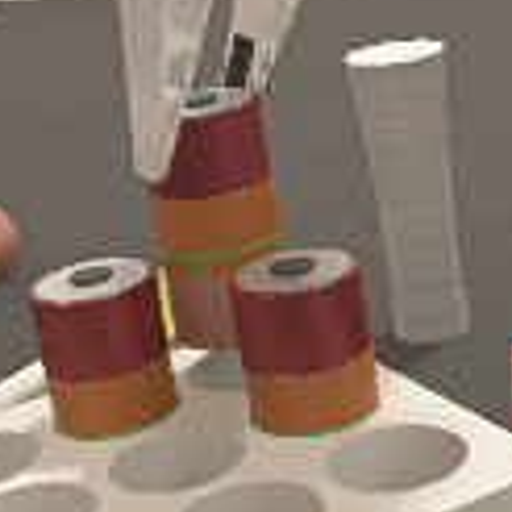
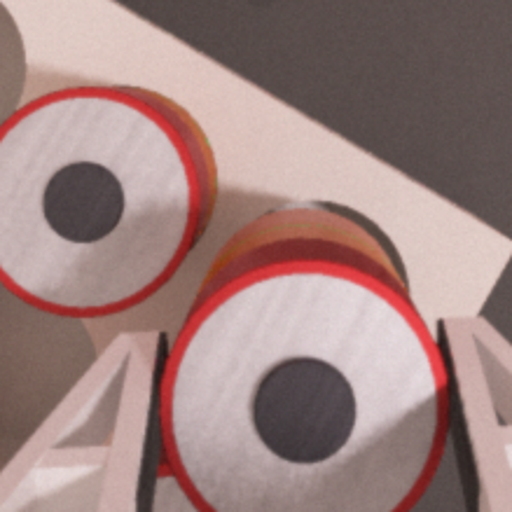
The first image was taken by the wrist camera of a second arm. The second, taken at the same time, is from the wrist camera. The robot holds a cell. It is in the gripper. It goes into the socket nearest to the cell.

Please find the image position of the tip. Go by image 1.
(235, 327)

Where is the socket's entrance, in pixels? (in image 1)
(247, 365)

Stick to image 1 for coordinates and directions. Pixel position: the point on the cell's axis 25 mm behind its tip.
(216, 217)

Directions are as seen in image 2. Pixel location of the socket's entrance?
(313, 298)

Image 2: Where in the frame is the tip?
(301, 310)

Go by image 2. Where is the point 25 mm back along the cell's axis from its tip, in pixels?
(302, 350)

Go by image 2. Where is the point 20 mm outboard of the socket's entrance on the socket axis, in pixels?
(315, 326)

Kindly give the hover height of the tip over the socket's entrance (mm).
9

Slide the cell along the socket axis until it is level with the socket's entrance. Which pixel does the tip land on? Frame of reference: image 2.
(300, 298)

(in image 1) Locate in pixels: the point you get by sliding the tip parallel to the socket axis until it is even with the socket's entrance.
(242, 368)

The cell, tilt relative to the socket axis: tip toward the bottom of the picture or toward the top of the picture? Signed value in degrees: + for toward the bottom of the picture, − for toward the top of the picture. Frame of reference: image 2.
0

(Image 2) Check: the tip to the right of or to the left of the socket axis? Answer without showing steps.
left

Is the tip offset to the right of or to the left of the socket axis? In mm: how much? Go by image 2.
2 mm left

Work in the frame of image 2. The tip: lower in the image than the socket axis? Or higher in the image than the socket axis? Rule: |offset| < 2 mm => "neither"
neither
